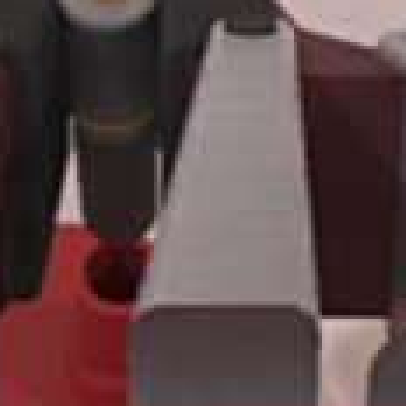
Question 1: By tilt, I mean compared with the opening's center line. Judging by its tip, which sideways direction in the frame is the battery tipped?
Right

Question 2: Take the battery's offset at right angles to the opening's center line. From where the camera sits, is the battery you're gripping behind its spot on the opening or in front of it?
In front

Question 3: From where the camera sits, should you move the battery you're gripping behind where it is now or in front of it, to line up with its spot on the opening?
Behind

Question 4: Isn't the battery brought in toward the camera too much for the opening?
Yes

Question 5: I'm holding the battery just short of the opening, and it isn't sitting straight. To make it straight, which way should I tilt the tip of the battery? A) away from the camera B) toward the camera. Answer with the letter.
B

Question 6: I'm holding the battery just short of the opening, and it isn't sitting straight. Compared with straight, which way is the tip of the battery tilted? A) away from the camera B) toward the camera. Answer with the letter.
A
